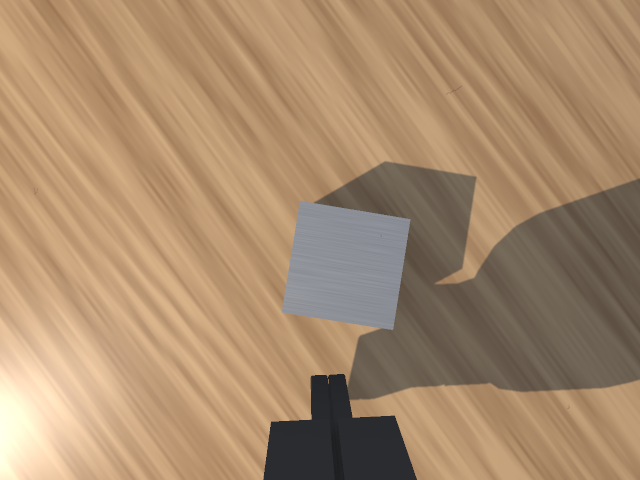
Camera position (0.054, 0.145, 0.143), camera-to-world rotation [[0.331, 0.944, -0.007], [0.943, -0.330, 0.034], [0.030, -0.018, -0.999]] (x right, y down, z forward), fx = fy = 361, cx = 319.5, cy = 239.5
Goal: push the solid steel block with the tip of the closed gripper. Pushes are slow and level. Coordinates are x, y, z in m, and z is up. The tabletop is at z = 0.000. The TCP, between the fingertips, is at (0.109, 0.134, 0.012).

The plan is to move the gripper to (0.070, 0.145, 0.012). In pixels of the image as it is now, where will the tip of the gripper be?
(321, 286)

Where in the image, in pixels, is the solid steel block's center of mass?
(342, 263)

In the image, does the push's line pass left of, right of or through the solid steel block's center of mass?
Left of it

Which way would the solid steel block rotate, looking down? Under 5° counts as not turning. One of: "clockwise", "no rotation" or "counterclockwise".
clockwise

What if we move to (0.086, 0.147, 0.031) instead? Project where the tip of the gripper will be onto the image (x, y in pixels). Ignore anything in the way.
(346, 341)
